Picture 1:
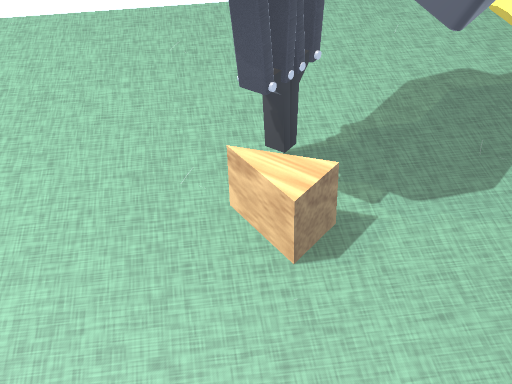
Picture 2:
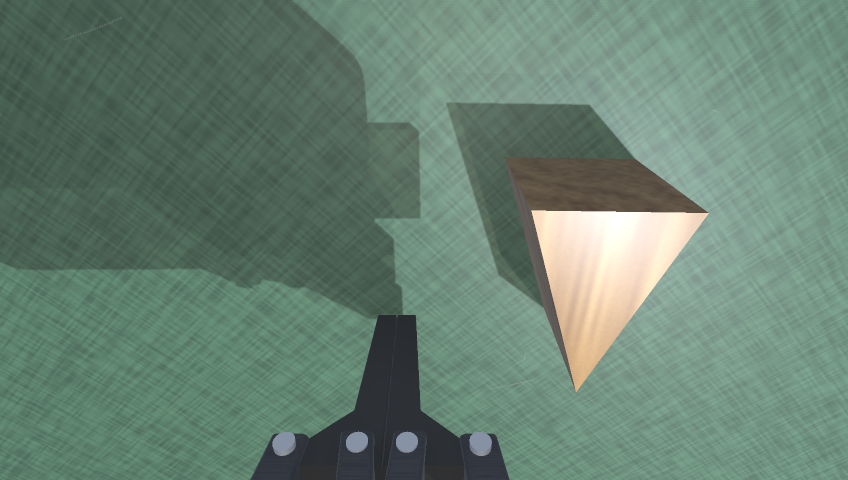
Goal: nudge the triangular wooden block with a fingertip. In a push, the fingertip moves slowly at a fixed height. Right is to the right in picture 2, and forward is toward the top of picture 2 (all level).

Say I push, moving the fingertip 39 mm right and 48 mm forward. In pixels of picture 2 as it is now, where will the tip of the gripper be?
(545, 186)

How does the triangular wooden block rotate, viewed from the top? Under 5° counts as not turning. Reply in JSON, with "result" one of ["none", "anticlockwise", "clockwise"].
{"result": "clockwise"}
